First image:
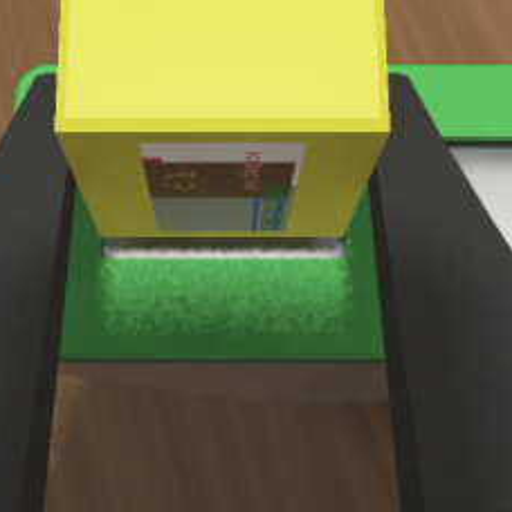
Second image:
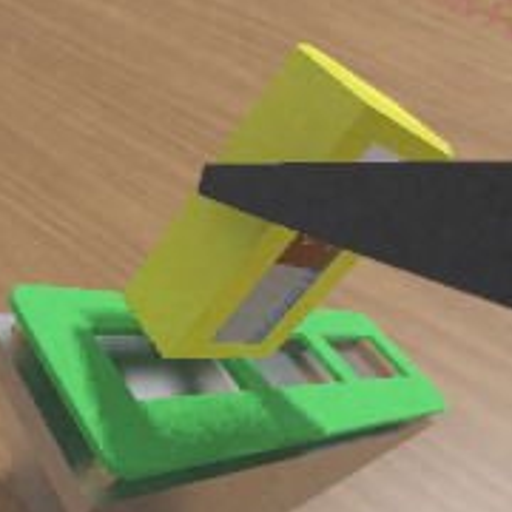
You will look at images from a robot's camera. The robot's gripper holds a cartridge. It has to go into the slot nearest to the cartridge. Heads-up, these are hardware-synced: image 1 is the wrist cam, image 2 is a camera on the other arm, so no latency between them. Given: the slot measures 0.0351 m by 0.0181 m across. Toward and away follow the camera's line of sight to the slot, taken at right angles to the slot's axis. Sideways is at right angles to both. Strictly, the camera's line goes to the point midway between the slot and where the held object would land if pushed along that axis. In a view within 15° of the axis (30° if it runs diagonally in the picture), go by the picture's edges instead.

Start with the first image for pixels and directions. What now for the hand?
It's lined up and straight, so push it straight in.
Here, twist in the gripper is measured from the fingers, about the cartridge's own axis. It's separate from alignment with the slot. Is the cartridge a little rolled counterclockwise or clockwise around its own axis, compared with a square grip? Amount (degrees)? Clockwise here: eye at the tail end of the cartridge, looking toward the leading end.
0°
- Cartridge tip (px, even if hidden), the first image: (221, 182)
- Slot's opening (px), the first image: (224, 196)
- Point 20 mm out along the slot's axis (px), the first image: (224, 159)
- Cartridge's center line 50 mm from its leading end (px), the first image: (222, 61)
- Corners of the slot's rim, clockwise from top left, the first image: (104, 136), (343, 136), (347, 258), (100, 258)
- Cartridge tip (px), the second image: (198, 331)
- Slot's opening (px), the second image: (175, 361)
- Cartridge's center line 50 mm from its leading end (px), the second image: (372, 114)
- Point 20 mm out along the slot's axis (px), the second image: (233, 288)
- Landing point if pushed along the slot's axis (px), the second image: (174, 361)
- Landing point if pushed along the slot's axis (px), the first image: (221, 196)
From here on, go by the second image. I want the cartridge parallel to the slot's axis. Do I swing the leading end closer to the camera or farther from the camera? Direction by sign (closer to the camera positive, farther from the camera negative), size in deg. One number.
0
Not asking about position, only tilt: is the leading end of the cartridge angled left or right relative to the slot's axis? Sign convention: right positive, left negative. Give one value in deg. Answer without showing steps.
0
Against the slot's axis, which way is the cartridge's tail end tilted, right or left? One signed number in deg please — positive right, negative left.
0
